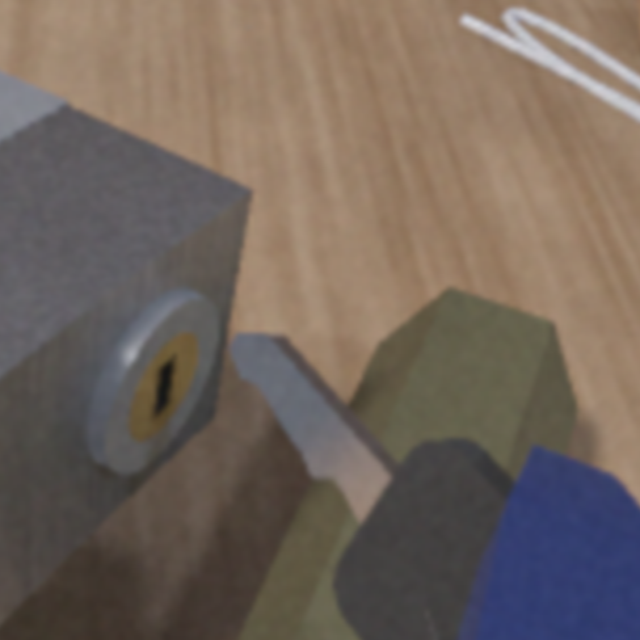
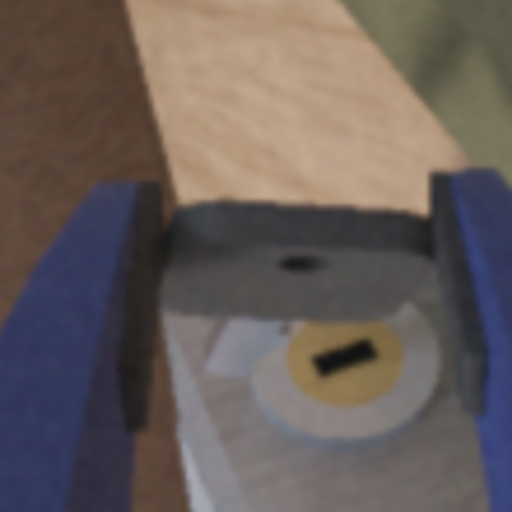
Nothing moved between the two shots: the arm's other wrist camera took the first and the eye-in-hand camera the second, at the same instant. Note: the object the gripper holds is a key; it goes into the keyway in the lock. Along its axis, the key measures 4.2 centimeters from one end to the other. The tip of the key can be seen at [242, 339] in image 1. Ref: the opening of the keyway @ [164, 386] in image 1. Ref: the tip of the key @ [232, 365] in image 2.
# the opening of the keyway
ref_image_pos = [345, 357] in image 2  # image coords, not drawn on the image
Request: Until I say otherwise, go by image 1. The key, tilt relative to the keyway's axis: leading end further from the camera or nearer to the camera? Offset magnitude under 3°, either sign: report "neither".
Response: Further
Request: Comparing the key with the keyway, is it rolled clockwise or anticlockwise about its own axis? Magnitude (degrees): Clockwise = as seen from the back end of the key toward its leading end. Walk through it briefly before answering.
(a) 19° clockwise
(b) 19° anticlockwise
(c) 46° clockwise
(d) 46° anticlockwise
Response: Across its leading end, its midline runs from [237, 347] to [246, 331]
Matched to the keyway, that would run from [240, 347] to [244, 332]
So it's rolled about 19° clockwise
So: a
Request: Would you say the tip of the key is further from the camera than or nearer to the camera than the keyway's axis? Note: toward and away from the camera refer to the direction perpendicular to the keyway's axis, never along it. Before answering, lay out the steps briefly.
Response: Image 1: leading end at [242, 339], keyway at [164, 386]
Image 2: leading end at [232, 365], keyway at [345, 357]
Let g be the gap along the axis, d the offset away from image 1's camera, and s the offset downward in image 1
s ≈ -7.4 mm
In image 1 it looks 4.3 mm out along the axis: 0.92 g + 0.4 d + 0.01 s = 4.3
In image 2 it looks -0.7 mm out along the axis: 0.57 g + 0.77 d - 0.3 s = -0.7
Solving: g = 9.4 mm, d = -10.8 mm
So: Nearer
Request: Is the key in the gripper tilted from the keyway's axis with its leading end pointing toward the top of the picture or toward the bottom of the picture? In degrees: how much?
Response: Up, 18°
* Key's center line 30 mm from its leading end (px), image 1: [440, 569]
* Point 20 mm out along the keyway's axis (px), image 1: [332, 475]
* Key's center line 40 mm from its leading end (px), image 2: [310, 232]
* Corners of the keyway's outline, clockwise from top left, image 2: [309, 357], [369, 336], [381, 358], [319, 379]
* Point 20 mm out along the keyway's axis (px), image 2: [344, 234]
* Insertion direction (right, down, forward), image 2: [-0.03, 0.62, 0.78]
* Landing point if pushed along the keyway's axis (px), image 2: [238, 418]
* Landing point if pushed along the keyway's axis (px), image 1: [160, 298]
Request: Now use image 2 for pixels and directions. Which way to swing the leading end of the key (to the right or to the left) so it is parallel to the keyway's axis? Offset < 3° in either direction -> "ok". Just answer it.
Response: Right
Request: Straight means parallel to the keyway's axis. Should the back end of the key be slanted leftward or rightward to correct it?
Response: It should be slanted leftward.
